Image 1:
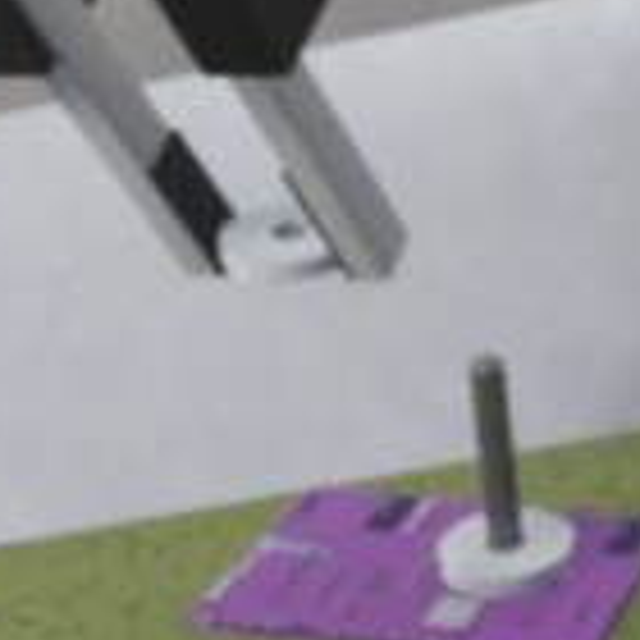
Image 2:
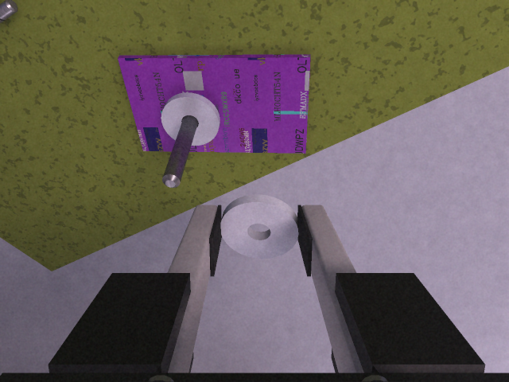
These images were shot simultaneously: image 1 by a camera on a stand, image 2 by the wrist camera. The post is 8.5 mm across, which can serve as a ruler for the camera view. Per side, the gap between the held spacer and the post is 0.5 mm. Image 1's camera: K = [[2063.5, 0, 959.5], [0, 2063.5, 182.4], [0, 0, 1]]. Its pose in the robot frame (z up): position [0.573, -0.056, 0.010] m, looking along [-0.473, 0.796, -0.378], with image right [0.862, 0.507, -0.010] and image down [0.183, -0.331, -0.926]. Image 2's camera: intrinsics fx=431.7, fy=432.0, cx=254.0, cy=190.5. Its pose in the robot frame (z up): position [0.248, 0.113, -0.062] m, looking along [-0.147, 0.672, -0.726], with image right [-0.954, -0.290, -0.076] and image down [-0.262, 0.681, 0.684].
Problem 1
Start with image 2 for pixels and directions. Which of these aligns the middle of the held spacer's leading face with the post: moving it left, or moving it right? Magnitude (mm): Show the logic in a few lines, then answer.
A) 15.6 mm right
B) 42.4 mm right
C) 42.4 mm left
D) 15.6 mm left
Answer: Leading end at (260, 223), post at (170, 183)
Gap along the axis ≈ 24.7 mm
Pushed straight on, it lands at (263, 183)
Its miss has a component of 91.5 px right
Scale that way ≈ 2.16 px/mm
Offset = 91.5 / 2.16 = 42.4 mm
So: C
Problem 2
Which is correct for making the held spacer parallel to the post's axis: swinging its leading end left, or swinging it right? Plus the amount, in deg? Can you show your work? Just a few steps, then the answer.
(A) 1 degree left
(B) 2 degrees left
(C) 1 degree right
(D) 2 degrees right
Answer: Leading end at (260, 223)
10 mm back along its center line: (257, 240)
If it were straight, that would be at (258, 242)
The difference has a component of 1.0 px left
At about 2.48 px/mm, that's 1.0 / 2.48 = 0.4 mm
Its back end leans asin(0.4 / 10) = 2° that way, so its leading end points right
So: B
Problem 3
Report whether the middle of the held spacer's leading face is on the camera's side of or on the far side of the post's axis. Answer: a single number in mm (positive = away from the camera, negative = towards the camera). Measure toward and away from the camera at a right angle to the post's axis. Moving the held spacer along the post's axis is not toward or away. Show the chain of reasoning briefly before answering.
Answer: Image 2: leading end at (260, 223), post at (170, 183)
Image 1: leading end at (295, 249), post at (485, 357)
Let g be the gap along the axis, d the offset away from image 2's camera, and s the offset to the right in image 2
s ≈ 42.4 mm
In image 2 it looks 4.5 mm out along the axis: 0.71 g + 0.7 d - 0.1 s = 4.5
In image 1 it looks -40.2 mm across the axis (right is positive): 0.65 d - 0.76 s = -40.2
Solving: g = 24.4 mm, d = -12.3 mm
So: -12.3
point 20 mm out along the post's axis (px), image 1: (477, 279)
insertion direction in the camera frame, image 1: [0.01, 0.93, 0.38]
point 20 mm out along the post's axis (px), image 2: (160, 214)
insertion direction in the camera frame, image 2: [0.08, -0.68, 0.73]
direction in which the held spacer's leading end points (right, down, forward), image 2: [0.10, -0.63, 0.77]
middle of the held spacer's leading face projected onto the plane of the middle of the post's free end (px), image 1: (309, 344)
